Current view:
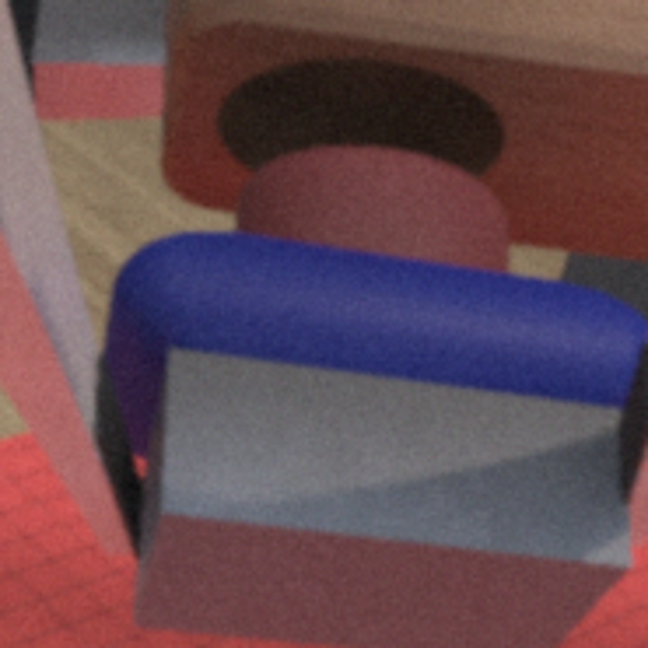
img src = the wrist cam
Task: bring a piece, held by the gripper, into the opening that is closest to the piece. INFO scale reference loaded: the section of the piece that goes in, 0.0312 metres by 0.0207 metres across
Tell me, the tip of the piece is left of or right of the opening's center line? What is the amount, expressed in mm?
1.2 mm right
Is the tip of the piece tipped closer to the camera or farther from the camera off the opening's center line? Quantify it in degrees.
0.9° farther
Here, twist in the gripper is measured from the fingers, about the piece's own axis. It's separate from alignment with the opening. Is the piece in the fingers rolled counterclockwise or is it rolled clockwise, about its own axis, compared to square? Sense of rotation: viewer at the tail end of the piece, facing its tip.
Clockwise
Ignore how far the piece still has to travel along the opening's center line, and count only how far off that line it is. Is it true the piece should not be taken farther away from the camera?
Yes
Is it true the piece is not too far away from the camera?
No
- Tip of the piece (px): [372, 210]
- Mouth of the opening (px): [361, 134]
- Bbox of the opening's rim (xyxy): [216, 58, 505, 202]
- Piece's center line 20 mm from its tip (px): [371, 366]
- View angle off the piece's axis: 51.4°
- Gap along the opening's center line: 7.7 mm
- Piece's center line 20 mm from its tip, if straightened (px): [373, 368]
